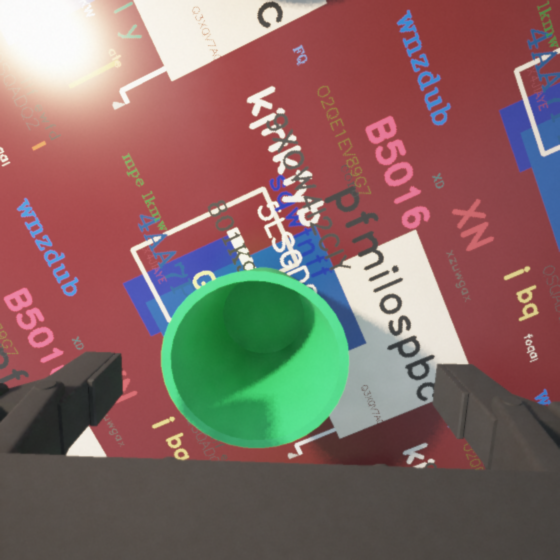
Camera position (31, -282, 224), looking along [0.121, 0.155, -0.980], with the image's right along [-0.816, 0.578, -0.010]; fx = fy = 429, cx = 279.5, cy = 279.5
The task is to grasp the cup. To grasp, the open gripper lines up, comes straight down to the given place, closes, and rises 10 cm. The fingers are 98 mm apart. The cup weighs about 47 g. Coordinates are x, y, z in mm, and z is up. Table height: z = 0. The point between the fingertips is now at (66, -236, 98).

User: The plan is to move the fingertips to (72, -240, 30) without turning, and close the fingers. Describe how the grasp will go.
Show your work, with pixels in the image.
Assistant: Open fingertips: (161, 316) and (369, 322)
Their height above the table: 30 mm
Way in: clear.
The fingers overlap it by 41 mm from their tips.
Width at the pads: 68 mm
Once gripped, the pads press on it about 10° from head-on.
Weight: about 47 g
Center of mass: (260, 332), 6 mm horizontally from the middle of where it's gripped
The pads can hold that.
Answer: It's held firmly, and lifts cleanly.

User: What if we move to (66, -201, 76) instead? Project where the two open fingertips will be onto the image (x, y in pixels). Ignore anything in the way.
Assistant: (203, 421) and (463, 430)

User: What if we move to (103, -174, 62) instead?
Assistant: (177, 497) and (405, 505)

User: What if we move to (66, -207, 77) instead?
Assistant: (194, 411) and (456, 420)
